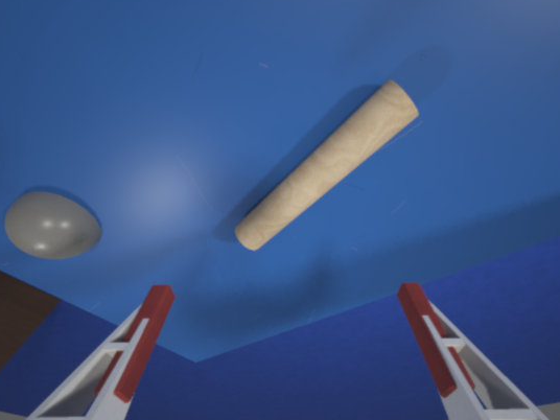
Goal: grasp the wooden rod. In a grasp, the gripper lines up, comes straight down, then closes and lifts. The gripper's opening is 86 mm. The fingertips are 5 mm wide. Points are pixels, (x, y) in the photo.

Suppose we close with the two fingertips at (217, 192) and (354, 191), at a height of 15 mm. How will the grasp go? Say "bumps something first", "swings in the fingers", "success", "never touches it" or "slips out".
slips out
